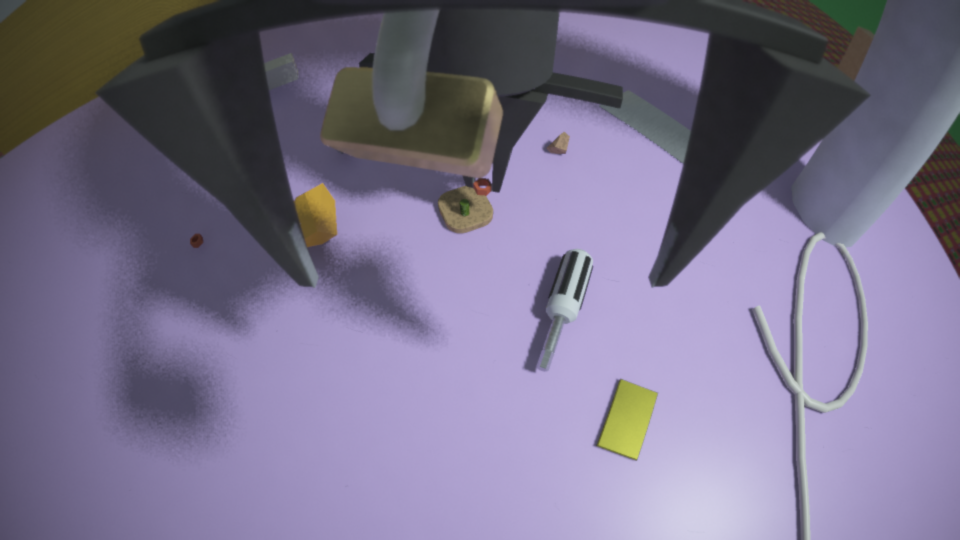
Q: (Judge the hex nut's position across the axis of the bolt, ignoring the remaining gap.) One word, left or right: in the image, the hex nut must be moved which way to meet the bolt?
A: left

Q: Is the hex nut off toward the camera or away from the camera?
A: toward the camera

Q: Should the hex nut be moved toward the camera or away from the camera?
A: away from the camera

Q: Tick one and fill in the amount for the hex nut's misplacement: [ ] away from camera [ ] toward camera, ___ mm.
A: Toward camera, 2.0 mm
